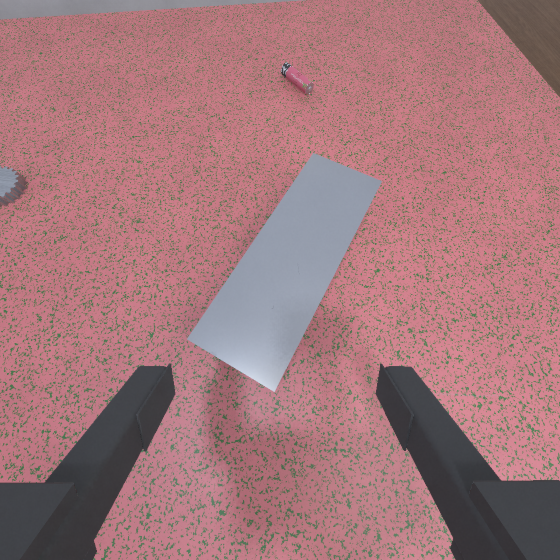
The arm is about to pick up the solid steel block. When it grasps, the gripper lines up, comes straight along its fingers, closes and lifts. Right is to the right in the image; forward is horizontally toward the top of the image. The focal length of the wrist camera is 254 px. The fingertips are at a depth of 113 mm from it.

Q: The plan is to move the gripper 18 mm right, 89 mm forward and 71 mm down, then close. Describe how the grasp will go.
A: A finger hits the solid steel block on the way in.

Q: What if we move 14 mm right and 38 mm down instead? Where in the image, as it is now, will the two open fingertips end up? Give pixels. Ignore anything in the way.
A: (222, 379) and (378, 379)

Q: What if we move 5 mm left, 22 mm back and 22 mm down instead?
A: (171, 427) and (356, 426)

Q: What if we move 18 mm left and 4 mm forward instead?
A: (135, 368) and (337, 369)

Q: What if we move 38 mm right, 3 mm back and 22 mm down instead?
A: (261, 384) and (433, 384)
